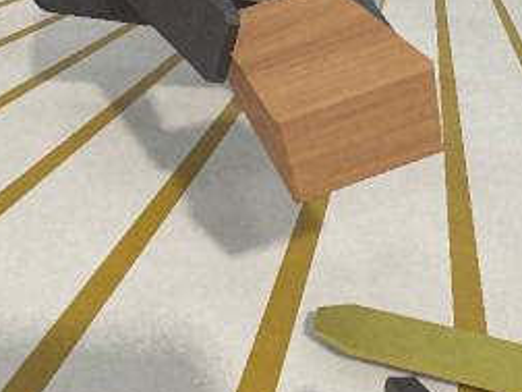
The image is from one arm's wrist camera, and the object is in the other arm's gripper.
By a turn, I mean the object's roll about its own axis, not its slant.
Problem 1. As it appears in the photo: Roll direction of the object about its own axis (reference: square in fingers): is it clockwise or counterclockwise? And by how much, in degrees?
29° counterclockwise
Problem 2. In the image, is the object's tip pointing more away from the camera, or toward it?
Toward
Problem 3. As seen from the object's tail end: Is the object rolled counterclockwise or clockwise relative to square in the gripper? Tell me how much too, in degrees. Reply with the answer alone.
29° clockwise
